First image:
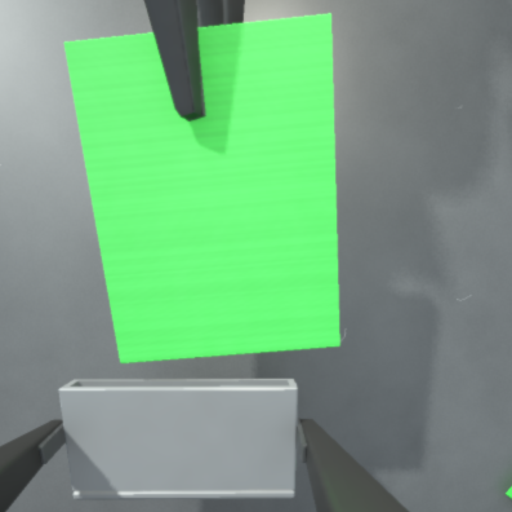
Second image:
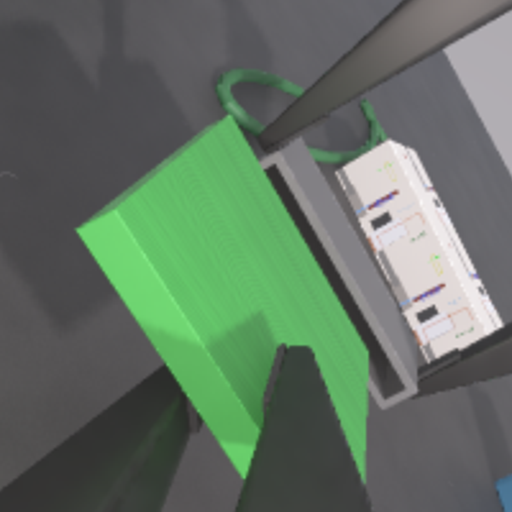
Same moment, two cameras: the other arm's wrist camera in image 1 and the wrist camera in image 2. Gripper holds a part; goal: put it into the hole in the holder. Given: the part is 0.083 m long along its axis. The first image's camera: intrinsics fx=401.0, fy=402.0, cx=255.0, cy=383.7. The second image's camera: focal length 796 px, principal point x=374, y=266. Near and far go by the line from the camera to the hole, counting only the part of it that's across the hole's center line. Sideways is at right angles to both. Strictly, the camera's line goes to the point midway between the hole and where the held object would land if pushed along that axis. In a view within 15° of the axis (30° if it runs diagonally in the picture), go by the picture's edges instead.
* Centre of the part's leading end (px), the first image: x=229, y=353
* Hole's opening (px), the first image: x=181, y=383
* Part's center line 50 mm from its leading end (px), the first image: x=211, y=175
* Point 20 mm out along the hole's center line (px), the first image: x=178, y=319
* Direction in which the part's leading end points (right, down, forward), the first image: [0.08, 0.96, 0.27]
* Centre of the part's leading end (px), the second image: x=292, y=245
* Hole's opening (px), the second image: x=331, y=286
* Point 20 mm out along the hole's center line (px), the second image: x=323, y=310
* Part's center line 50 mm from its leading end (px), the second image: x=262, y=329
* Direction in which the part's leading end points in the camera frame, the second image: [0.01, -0.33, 0.94]
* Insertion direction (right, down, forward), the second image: [0.05, -0.26, 0.96]
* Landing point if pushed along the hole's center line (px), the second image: x=297, y=236
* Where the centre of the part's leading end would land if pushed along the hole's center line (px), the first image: x=230, y=382
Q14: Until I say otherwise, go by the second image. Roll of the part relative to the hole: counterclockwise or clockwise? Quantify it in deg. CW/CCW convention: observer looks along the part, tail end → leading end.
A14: Clockwise, 1 deg
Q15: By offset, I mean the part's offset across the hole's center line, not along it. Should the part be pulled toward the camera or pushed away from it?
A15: pushed
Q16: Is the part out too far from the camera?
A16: No
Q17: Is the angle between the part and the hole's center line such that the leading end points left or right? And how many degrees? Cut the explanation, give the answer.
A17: Left, 4 deg
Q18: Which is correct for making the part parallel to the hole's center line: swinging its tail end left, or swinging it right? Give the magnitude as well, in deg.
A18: Left, 4 deg
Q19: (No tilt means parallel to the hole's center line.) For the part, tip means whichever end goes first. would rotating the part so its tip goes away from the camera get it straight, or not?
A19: yes
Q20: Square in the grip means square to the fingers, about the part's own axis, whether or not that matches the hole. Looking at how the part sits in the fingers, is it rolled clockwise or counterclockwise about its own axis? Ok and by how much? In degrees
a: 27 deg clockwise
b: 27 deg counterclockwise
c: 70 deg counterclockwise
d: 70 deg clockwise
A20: b
